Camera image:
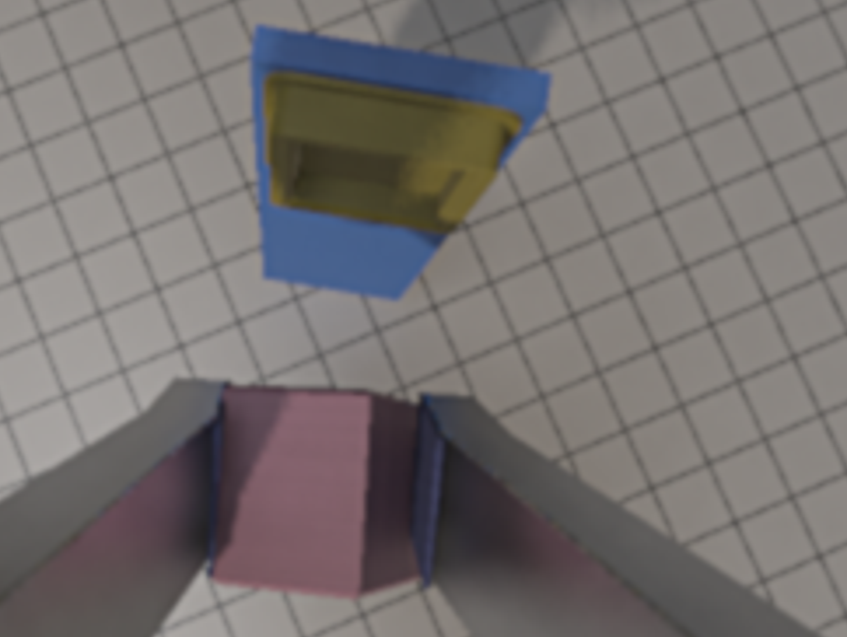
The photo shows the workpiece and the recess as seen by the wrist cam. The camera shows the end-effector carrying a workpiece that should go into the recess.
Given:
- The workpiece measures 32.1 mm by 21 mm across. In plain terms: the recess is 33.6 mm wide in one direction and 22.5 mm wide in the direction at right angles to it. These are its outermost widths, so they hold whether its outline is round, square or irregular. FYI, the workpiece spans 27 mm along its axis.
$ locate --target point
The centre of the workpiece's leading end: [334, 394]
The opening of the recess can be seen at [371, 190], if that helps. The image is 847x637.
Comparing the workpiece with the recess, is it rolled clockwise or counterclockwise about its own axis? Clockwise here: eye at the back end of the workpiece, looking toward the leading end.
Counterclockwise
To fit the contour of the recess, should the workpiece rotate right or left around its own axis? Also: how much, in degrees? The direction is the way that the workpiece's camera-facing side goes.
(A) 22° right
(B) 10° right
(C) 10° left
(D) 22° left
A
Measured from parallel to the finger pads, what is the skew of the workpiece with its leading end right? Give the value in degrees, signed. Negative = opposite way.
0
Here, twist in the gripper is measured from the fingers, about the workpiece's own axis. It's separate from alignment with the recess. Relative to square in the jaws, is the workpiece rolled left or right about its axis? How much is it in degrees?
Left, 22°
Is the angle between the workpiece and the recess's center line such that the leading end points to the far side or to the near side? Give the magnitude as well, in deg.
0°
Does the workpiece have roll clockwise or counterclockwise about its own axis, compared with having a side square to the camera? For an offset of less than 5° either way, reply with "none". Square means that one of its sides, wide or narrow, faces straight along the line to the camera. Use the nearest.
Counterclockwise
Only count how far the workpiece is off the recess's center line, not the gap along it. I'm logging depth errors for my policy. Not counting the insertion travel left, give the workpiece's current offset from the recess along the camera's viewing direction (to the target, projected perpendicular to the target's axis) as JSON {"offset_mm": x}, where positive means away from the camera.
{"offset_mm": 6.7}
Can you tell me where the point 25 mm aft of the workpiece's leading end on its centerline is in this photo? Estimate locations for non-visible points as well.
[324, 568]
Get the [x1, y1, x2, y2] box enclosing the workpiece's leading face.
[231, 383, 424, 404]
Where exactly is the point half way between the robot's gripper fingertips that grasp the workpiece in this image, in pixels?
[320, 453]
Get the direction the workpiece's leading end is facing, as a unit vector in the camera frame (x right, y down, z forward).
[0.06, -0.99, 0.11]
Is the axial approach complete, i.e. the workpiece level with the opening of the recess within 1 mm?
No
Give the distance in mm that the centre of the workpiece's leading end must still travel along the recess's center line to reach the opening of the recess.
29.2 mm
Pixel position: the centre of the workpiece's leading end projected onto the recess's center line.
[338, 392]
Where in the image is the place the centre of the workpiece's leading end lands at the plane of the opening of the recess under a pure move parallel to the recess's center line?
[365, 201]
